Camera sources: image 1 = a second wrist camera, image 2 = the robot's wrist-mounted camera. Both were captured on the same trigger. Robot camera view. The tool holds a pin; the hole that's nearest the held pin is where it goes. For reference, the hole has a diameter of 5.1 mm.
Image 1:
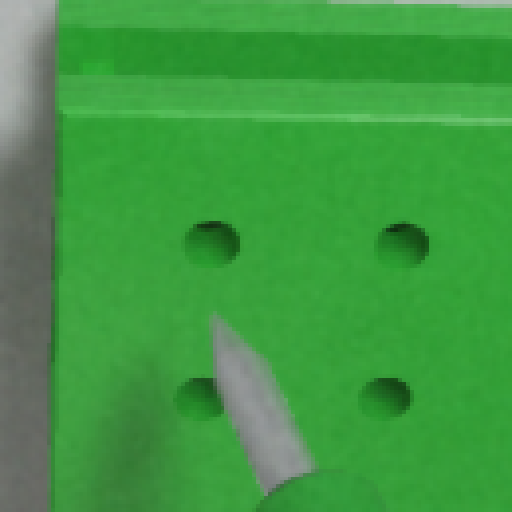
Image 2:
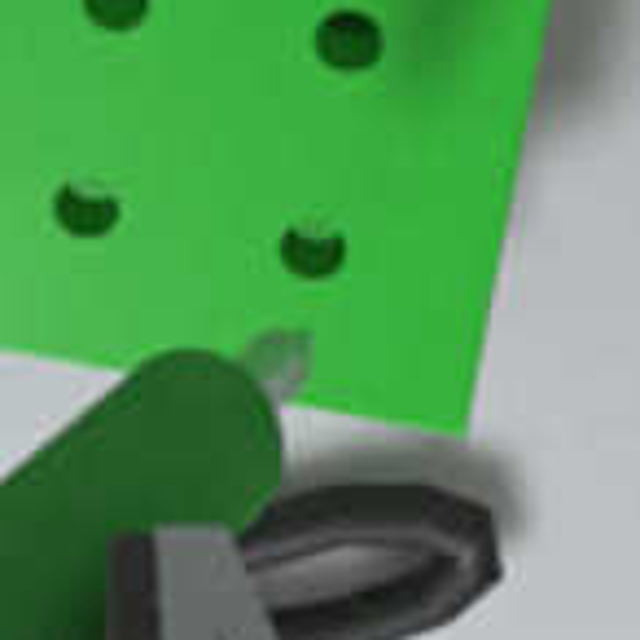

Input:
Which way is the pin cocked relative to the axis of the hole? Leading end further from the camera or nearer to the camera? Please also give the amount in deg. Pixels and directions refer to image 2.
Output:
11° further
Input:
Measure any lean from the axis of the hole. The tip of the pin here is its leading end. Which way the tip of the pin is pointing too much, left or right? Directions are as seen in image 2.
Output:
It points too much to the right.
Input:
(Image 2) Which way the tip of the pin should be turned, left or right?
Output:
It should be turned to the left.
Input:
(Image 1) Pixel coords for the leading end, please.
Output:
[213, 316]
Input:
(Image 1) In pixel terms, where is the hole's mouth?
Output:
[211, 244]
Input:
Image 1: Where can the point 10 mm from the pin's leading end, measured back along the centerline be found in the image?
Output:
[253, 400]
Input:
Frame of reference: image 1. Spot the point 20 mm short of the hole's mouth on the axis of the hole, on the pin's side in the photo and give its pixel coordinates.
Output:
[225, 380]
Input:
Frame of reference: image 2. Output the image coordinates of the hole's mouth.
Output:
[312, 250]
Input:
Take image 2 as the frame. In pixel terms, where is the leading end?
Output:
[309, 333]
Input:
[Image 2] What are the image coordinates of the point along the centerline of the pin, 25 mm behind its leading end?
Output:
[189, 445]
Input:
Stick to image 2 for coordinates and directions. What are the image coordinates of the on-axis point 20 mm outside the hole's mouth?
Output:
[295, 393]
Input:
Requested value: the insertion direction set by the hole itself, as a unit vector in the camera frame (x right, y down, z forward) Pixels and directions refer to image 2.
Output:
[0.16, -0.31, 0.94]
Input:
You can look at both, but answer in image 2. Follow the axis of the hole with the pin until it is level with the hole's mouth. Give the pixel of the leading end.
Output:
[318, 254]
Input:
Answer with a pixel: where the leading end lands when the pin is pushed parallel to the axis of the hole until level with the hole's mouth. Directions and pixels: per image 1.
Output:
[206, 242]
